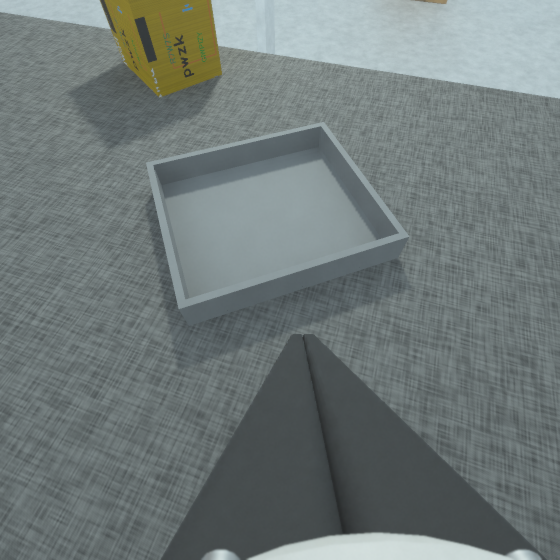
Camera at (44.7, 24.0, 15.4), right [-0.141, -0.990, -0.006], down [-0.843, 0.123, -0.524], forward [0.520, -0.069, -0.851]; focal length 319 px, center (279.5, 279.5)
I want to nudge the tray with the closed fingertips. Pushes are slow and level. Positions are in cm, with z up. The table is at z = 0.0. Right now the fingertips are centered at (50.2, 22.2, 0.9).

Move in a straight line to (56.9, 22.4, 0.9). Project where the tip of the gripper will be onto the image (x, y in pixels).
(279, 231)

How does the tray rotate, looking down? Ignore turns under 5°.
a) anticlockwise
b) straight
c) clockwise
b
